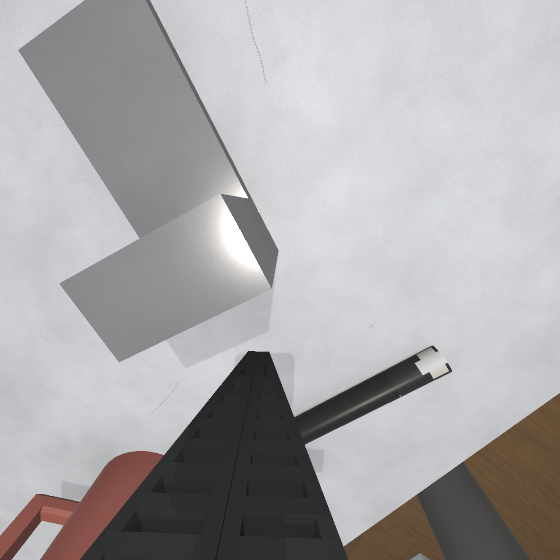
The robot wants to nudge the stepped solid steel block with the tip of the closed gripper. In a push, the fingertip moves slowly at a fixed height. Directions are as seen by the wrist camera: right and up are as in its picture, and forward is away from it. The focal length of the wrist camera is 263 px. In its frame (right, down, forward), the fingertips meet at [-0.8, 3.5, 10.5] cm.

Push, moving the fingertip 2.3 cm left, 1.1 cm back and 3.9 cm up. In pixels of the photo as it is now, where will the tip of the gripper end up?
[193, 268]

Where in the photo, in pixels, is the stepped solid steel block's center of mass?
[178, 206]

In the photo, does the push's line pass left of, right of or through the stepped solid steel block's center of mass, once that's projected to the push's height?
Through it

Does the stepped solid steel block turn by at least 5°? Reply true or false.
false

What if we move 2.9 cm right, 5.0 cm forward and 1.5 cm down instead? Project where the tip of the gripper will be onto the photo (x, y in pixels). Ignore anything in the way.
[314, 364]

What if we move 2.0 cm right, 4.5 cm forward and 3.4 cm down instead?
[300, 402]

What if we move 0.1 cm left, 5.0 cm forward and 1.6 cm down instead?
[264, 366]

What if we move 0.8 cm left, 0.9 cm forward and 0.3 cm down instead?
[241, 369]
